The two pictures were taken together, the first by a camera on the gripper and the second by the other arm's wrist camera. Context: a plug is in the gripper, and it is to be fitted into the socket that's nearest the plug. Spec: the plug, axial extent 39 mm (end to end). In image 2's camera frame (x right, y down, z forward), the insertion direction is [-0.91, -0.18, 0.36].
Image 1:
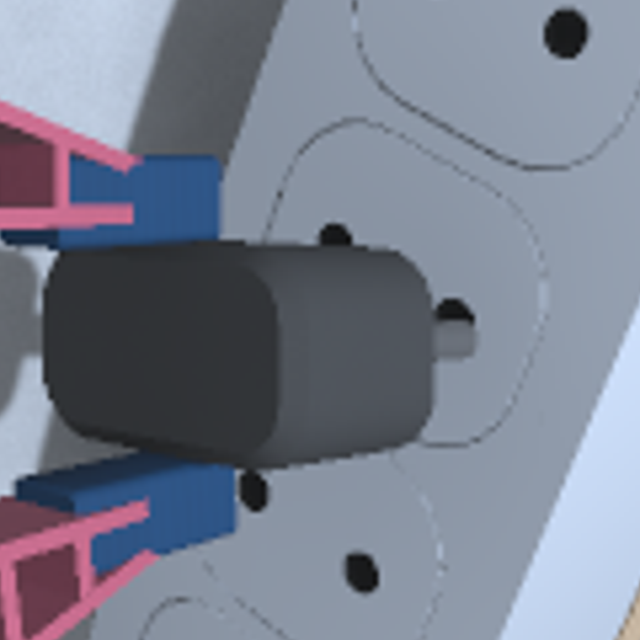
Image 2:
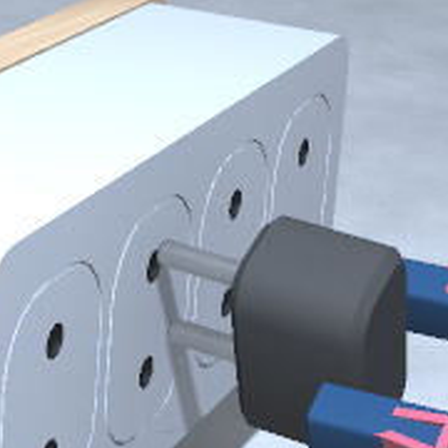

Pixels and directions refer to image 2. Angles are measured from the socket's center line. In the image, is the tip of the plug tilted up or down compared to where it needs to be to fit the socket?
up
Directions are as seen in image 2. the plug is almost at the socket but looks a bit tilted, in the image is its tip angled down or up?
its tip is angled up.
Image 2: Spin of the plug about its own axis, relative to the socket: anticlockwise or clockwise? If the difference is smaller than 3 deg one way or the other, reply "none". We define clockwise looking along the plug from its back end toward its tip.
anticlockwise
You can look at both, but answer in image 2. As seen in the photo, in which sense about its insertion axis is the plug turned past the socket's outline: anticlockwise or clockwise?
anticlockwise
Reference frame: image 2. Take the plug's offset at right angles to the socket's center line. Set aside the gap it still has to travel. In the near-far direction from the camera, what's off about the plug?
It's too far from the camera.
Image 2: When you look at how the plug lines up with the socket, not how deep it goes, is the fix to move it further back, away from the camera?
No
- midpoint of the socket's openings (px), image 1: (392, 283)
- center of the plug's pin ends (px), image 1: (399, 334)
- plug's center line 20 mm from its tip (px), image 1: (284, 341)
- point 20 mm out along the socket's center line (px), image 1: (282, 298)
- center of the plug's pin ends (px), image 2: (166, 290)
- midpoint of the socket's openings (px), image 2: (150, 319)
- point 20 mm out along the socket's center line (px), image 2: (262, 346)
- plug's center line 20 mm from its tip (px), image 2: (275, 324)
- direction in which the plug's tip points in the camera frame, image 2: [-0.89, -0.25, 0.39]
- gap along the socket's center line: 0.6 mm
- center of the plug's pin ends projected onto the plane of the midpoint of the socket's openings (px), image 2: (163, 290)
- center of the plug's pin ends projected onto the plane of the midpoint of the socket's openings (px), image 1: (402, 333)
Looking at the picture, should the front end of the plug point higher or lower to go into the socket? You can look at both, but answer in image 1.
higher
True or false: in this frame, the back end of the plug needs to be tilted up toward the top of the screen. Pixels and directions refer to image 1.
False
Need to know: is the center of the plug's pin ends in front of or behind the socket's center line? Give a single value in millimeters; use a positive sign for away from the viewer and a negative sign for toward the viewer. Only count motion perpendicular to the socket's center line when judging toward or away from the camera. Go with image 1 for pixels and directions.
0.0
